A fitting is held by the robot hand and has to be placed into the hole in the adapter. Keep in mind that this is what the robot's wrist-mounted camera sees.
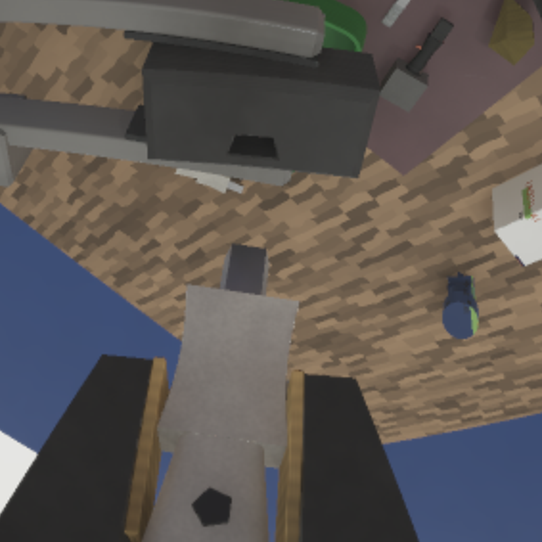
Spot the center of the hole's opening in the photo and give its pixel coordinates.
[253, 147]

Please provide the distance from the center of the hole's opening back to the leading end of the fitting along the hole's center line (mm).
16.3 mm

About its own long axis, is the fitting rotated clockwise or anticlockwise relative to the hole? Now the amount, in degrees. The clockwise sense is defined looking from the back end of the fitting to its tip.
clockwise, 2.7°

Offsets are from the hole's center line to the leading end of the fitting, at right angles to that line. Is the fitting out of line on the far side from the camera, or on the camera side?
On the far side from the camera, 12.0 mm.

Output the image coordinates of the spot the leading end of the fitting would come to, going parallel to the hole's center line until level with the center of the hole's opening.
[253, 193]

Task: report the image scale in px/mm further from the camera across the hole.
4.1

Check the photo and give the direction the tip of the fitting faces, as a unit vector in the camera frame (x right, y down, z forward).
[0.13, -0.80, 0.58]

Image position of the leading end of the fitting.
[248, 252]
